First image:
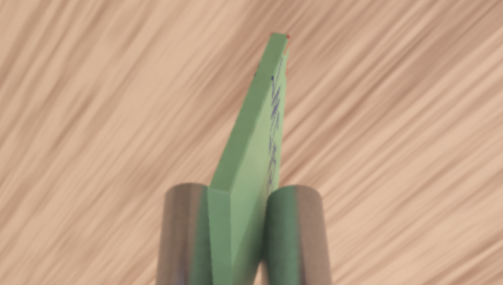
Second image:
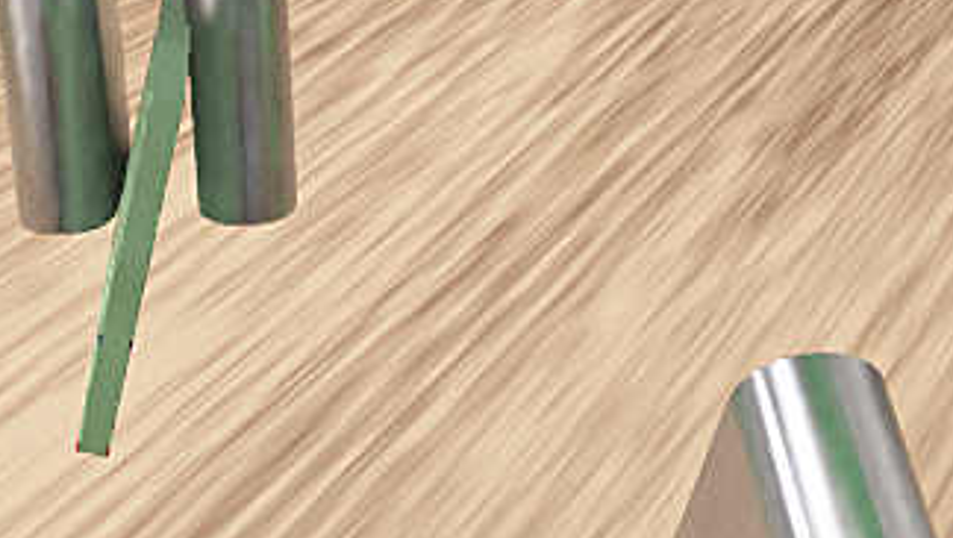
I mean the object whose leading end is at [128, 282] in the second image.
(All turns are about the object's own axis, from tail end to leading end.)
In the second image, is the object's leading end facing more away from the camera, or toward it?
Toward
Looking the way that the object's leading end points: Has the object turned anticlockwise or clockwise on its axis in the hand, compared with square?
Anticlockwise
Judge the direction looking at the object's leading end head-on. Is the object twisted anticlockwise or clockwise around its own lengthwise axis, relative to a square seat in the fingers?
Clockwise
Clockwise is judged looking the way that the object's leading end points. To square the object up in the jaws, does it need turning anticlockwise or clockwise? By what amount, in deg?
16 degrees clockwise
